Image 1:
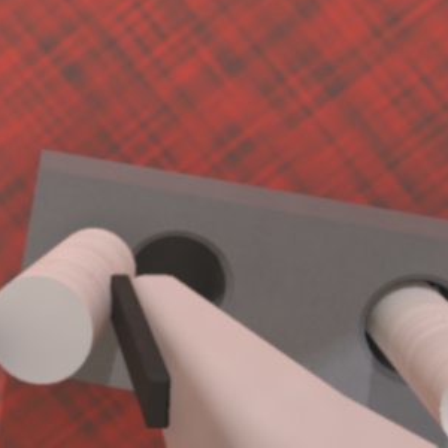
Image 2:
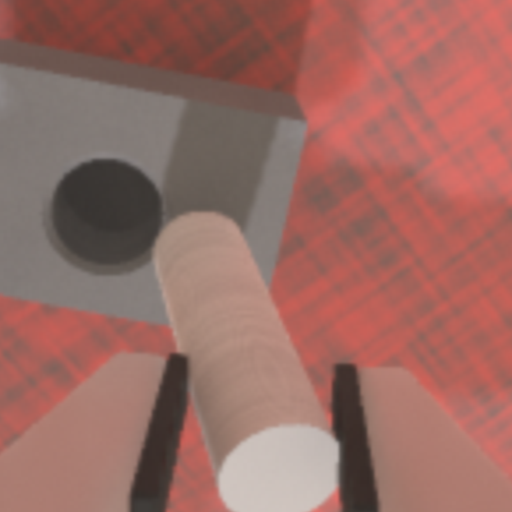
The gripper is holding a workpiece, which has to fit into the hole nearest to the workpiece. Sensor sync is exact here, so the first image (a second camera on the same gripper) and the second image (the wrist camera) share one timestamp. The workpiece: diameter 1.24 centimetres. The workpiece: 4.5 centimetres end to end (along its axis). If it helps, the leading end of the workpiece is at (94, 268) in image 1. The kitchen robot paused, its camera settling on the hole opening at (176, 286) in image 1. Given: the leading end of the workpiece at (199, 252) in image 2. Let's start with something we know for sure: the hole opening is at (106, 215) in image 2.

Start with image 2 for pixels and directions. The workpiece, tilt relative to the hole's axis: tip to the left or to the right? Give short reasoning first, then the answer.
Tip at (199, 252)
30 mm back along its center line: (247, 384)
If it were straight, that would be at (204, 357)
The difference has a component of 47.0 px to the right
At about 9.39 px/mm, that's 47.0 / 9.39 = 5.0 mm
Its tail end leans asin(5.0 / 30) = 10° that way, so its tip points to the left
Answer: Left

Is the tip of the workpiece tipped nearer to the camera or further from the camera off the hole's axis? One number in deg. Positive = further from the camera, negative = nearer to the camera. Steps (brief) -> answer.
Tip at (199, 252)
30 mm back along its center line: (247, 384)
If it were straight, that would be at (204, 357)
The difference has a component of 26.1 px further from the camera
At about 8.24 px/mm, that's 26.1 / 8.24 = 3.2 mm
Its tail end leans asin(3.2 / 30) = 6° that way, so its tip points nearer to the camera
Answer: -6

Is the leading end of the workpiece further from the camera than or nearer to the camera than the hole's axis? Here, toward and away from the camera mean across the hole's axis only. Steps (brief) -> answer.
Image 2: tip at (199, 252), hole at (106, 215)
Image 1: tip at (94, 268), hole at (176, 286)
Let g be the gap along the axis, d the offset away from image 2's camera, and s the offset to the right in image 2
s ≈ 13.0 mm
In image 2 it looks 2.0 mm out along the axis: 0.34 g + 0.93 d - 0.13 s = 2.0
In image 1 it looks -5.7 mm out along the axis: 0.3 g - 0.89 d - 0.35 s = -5.7
Solving: g = 3.8 mm, d = 2.6 mm
Answer: Further
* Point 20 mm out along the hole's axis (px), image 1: (189, 328)
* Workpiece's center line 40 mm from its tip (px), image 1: (46, 320)
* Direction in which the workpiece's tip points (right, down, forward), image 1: [0.26, 0.00, 0.97]
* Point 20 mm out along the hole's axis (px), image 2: (93, 272)
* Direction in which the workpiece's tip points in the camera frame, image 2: [-0.26, -0.36, 0.89]
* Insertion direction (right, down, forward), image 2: [-0.11, -0.25, 0.96]
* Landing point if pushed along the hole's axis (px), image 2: (199, 242)
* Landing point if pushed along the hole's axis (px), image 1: (94, 262)

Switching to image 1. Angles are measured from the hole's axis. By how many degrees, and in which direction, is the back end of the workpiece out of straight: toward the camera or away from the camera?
8°, toward the camera

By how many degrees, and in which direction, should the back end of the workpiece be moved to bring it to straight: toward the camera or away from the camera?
8°, away from the camera
